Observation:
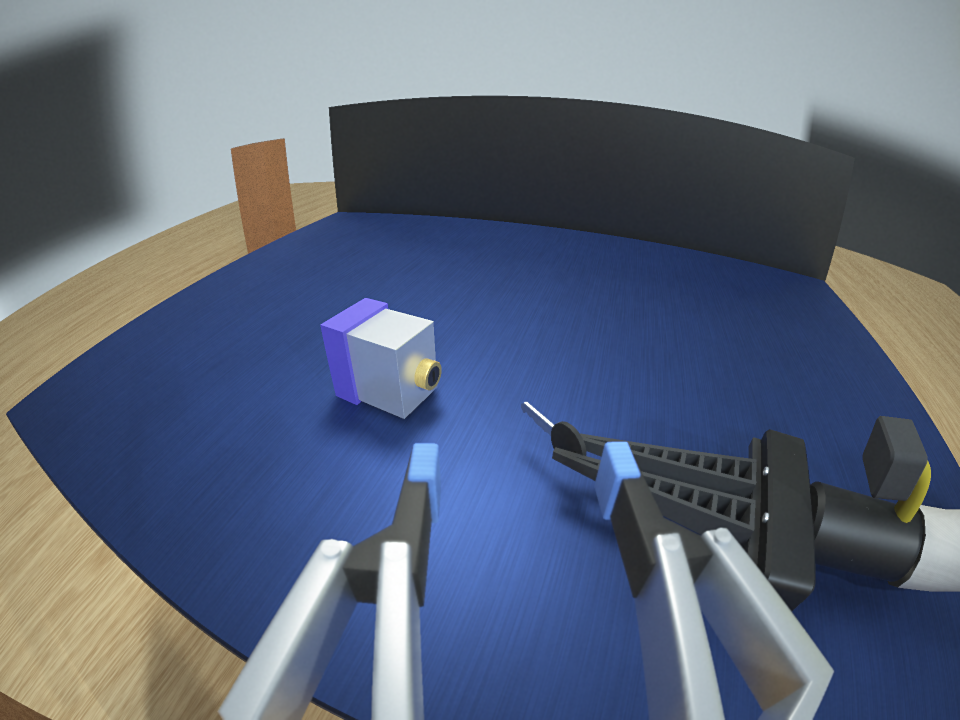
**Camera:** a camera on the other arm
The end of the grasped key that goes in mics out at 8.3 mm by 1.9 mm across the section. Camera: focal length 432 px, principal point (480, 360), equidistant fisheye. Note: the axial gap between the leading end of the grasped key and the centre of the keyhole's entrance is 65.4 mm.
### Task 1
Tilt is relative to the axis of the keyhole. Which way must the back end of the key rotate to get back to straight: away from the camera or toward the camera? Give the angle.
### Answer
Away from the camera, 24°
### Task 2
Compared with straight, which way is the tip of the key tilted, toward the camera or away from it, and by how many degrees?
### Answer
Away from the camera, 24°
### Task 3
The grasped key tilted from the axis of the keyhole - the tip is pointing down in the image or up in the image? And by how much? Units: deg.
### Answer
18° up
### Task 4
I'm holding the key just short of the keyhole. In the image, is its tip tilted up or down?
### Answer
Up
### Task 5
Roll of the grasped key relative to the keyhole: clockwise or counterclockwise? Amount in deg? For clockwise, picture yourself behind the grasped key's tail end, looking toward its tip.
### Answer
Unclear from this view: probably between 7° clockwise and 28° counterclockwise. I'd look again from closer, or from another side.
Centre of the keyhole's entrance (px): (433, 376)
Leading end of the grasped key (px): (522, 404)
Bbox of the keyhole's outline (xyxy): [432, 369, 435, 382]
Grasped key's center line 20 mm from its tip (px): (542, 422)
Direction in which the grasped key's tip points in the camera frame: [-0.52, -0.45, 0.73]
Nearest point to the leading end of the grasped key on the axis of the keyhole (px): (522, 405)
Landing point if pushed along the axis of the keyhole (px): (433, 375)
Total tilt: 30°
